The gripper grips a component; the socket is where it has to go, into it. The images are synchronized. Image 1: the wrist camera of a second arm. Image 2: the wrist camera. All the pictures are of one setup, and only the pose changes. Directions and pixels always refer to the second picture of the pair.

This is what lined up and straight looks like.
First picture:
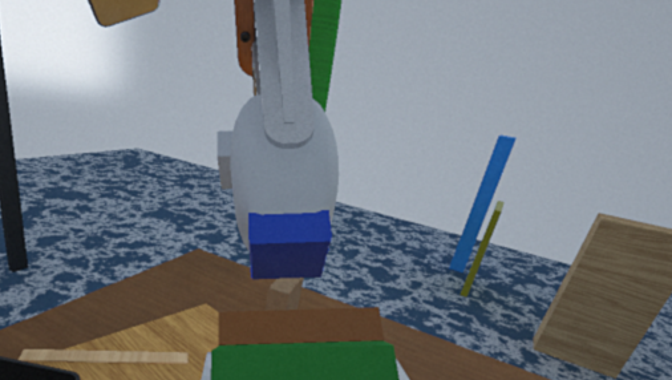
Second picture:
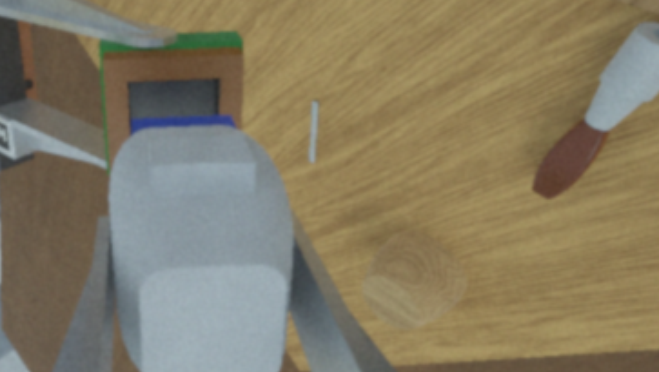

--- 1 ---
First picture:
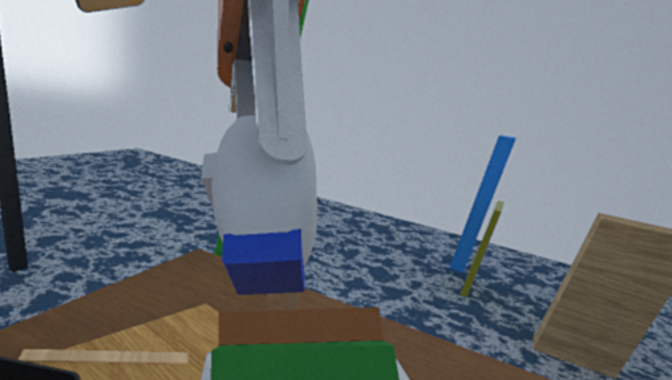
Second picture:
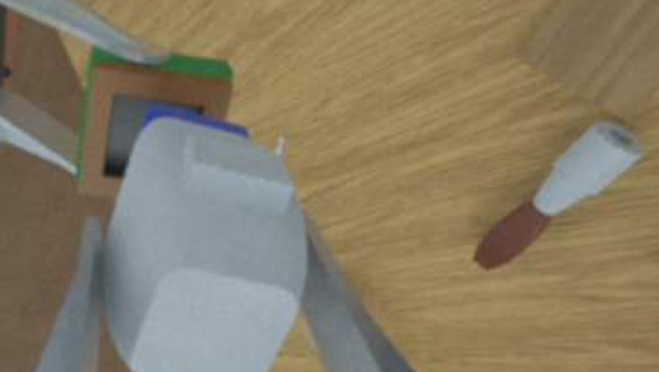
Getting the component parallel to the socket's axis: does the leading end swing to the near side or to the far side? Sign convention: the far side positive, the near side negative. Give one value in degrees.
2
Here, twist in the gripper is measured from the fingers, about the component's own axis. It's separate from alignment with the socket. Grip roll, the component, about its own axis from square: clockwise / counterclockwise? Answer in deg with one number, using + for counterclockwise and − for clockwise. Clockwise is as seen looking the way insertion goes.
-18
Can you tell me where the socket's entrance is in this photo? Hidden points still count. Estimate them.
[152, 142]
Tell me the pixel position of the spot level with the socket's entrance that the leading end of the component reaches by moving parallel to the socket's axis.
[176, 122]
